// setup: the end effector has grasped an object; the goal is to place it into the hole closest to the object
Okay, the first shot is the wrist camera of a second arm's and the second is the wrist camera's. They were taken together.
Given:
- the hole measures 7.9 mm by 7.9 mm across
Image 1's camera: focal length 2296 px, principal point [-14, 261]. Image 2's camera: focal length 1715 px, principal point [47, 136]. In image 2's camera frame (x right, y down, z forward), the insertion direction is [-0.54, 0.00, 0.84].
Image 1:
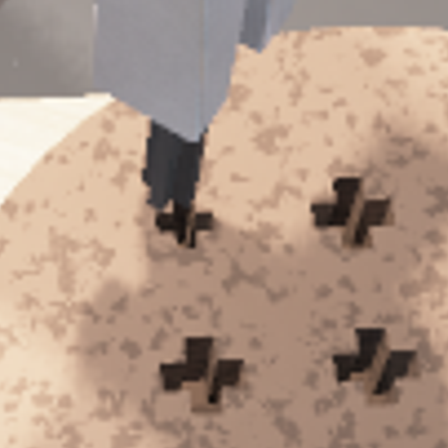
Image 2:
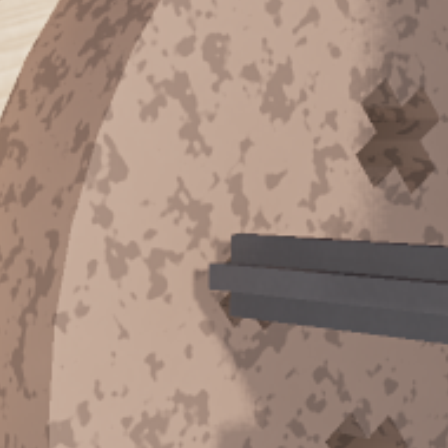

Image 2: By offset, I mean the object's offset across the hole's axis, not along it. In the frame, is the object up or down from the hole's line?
It's up from the line in the frame.

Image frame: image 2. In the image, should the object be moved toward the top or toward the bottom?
Bottom

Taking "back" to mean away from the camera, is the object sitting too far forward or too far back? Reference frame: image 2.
too far forward

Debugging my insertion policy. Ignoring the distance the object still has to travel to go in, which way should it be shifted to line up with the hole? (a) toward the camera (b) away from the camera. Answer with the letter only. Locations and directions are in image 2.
b

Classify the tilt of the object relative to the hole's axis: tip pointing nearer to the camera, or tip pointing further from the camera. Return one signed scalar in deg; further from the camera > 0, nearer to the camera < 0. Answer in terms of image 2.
1

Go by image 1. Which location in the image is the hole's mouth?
[185, 222]

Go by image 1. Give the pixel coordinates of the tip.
[168, 191]

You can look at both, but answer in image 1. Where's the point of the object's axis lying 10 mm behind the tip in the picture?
[174, 152]

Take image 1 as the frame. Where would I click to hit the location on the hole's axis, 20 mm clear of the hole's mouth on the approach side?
[199, 147]

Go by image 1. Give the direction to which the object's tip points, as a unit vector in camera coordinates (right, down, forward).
[-0.01, 0.47, 0.88]

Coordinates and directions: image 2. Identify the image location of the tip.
[237, 274]

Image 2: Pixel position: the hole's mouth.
[253, 287]

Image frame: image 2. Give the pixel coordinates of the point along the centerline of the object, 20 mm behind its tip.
[396, 289]

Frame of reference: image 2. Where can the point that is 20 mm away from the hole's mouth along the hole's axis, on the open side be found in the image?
[411, 306]

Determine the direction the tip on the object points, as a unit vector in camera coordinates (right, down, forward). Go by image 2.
[-0.53, 0.01, 0.85]

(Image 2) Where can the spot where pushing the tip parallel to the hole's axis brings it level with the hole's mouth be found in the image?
[219, 272]

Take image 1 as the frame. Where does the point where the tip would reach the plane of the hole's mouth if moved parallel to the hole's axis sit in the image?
[166, 199]
